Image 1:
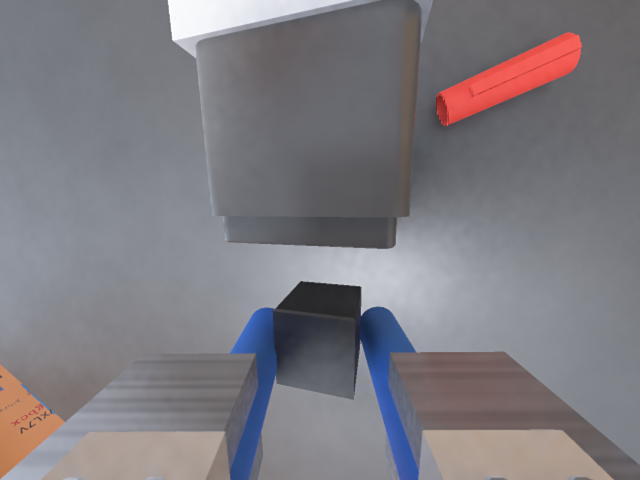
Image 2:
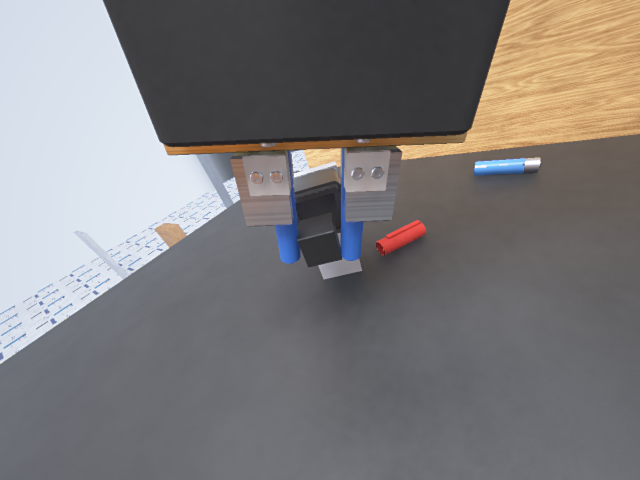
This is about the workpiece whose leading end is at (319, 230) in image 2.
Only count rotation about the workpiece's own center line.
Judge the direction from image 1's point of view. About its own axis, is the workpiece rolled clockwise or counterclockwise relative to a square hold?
clockwise
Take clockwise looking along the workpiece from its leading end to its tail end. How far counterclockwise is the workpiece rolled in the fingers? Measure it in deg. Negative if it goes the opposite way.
-14
